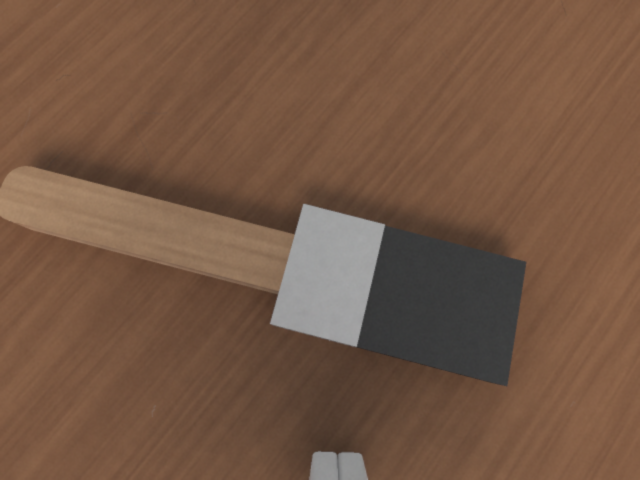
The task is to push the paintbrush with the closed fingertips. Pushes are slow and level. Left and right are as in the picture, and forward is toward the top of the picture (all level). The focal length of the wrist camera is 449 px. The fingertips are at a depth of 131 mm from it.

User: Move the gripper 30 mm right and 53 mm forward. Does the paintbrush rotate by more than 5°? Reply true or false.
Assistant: true

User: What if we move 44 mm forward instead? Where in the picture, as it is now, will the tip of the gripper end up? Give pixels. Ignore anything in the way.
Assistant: (334, 315)

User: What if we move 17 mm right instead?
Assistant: (394, 468)
